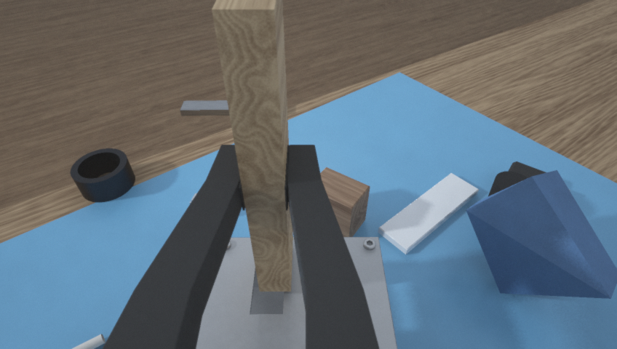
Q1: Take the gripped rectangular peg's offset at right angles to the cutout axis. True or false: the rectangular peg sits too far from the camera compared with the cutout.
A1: True

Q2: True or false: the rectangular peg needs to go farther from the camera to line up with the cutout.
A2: False

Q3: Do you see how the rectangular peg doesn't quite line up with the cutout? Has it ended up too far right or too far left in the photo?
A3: It's ended up too far right.

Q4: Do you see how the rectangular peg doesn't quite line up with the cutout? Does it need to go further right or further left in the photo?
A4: It needs to go further left.
